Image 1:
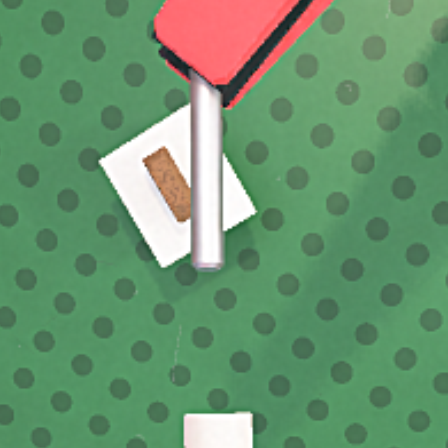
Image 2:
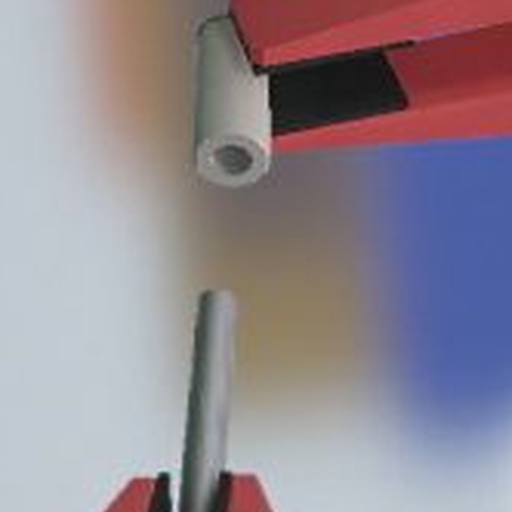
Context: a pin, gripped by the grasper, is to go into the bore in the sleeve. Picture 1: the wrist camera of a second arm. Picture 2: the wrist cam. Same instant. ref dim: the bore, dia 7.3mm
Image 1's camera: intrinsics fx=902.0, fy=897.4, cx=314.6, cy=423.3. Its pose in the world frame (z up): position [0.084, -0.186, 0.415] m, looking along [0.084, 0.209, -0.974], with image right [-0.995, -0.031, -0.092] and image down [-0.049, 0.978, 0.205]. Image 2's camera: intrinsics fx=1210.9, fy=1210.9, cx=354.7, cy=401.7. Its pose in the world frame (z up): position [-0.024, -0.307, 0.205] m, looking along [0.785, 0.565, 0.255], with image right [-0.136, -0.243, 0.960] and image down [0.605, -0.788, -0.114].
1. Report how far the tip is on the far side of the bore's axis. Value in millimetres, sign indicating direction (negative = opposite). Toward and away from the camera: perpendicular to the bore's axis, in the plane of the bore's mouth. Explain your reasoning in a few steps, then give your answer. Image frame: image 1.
Image 1: tip at [207, 269], bore at [218, 413]
Image 2: tip at [218, 297], bore at [231, 160]
Let g be the gap along the axis, d the offset away from image 1's camera, and s the offset to the right in image 1
s ≈ -1.7 mm
In image 1 it looks 28.8 mm out along the axis: 1.0 g + 0.01 d = 28.8
In image 2 it looks -2.0 mm across the axis (right is positive): -0.99 d - 0.15 s = -2.0
Solving: g = 28.8 mm, d = 2.3 mm
Final answer: 2.3
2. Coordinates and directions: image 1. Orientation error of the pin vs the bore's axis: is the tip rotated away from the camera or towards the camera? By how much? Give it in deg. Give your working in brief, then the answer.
If it were straight, the pin would be seen about 99° from end-on
It's seen about 102° from end-on
Its tail end leans 102 - 99 = 3° away from the camera, so its tip points towards the camera
Final answer: Towards, 3°
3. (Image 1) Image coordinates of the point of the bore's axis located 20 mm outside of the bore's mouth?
[216, 312]
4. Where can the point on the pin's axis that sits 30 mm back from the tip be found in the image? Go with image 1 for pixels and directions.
[206, 121]
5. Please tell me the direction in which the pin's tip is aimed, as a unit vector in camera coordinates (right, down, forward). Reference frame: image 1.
[0.01, 1.00, -0.04]
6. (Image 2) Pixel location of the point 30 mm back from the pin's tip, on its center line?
[204, 456]
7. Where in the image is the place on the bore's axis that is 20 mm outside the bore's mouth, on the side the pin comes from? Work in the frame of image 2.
[230, 248]
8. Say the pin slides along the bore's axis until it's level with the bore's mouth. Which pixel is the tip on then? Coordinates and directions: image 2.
[220, 168]
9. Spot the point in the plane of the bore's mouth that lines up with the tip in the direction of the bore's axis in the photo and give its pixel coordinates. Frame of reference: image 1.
[209, 413]
